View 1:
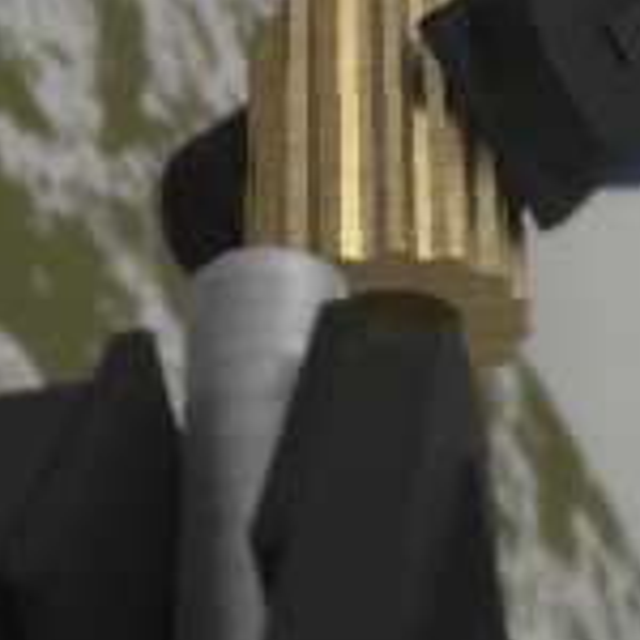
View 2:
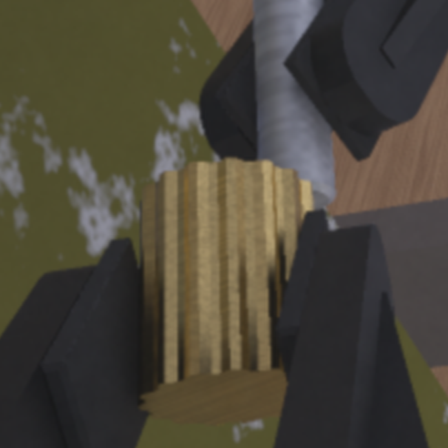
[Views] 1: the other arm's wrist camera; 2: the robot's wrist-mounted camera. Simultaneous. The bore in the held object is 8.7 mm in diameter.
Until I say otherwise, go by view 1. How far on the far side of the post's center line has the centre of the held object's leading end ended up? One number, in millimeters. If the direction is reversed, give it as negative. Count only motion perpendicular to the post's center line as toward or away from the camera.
13.7
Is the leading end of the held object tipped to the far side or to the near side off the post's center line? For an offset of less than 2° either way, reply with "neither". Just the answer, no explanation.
neither
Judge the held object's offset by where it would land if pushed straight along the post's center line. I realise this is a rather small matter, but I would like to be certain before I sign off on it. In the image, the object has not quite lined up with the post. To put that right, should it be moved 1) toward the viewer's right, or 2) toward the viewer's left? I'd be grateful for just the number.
2
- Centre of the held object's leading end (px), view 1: (390, 328)
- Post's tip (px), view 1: (267, 281)
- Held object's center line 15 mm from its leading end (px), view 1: (385, 127)
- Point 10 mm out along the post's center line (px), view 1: (269, 131)
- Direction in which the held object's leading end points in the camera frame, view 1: [0.14, 0.81, -0.57]
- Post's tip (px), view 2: (298, 202)
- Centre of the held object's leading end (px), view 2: (228, 196)
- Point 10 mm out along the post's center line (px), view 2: (302, 284)
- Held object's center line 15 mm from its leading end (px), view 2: (231, 337)
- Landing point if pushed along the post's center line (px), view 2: (227, 150)
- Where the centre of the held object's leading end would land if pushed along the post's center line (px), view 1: (392, 405)
